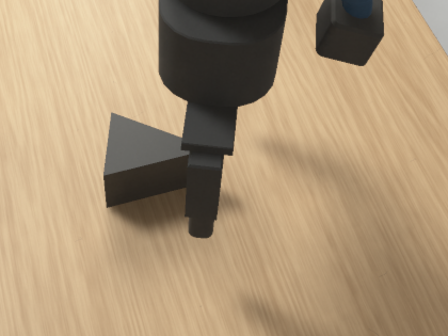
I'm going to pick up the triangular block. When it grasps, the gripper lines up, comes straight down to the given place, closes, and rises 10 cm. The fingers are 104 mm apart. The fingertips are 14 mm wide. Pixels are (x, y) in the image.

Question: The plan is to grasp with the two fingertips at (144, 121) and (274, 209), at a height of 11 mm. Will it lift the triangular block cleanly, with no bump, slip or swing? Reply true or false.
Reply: false
